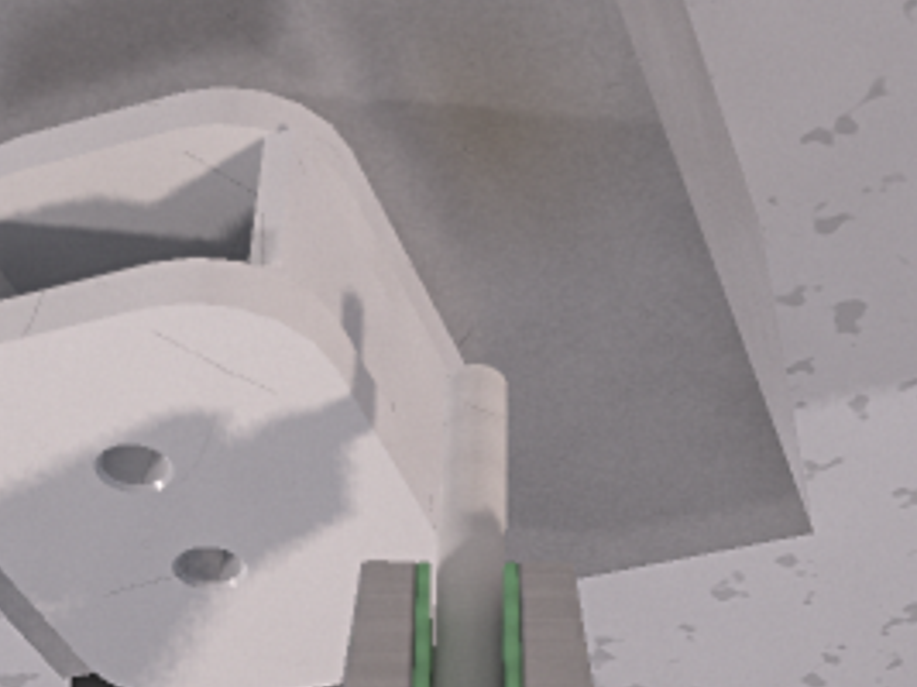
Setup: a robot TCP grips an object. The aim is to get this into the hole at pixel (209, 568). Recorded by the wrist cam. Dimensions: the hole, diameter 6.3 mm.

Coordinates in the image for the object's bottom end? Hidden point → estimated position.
x=475, y=385

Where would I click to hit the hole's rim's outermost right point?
x=241, y=570

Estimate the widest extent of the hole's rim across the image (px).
64

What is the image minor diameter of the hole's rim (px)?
36

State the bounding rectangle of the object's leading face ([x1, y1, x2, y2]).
[444, 364, 506, 406]

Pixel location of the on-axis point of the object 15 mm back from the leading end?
x=472, y=527

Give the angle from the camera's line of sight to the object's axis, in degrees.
48

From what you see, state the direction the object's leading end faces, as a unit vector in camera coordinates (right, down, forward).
[0.03, -0.62, 0.78]

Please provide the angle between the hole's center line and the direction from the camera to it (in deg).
56

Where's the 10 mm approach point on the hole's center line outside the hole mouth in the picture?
x=198, y=659

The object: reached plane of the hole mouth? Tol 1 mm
No

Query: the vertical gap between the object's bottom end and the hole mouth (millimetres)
3

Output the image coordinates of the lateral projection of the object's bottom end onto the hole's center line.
x=206, y=595

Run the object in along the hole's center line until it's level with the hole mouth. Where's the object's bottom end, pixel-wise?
x=475, y=358

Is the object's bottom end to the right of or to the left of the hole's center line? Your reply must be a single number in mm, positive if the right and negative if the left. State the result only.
23

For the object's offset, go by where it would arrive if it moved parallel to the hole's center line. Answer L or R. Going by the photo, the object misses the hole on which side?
R

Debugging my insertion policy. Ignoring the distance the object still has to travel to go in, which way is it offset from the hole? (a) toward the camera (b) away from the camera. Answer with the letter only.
a
